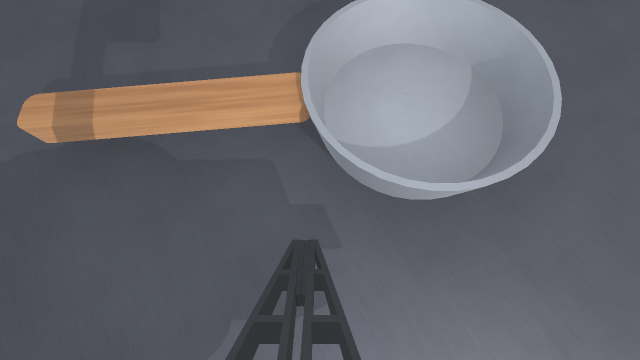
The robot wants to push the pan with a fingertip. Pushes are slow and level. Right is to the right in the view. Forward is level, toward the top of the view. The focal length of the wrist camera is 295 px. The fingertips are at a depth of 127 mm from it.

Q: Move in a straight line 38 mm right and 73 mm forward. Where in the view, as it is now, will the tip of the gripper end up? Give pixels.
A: (379, 104)

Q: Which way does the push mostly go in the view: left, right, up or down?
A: up

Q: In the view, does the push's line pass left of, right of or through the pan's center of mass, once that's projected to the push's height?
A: Through it

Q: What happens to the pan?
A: It slides along with almost no turn.
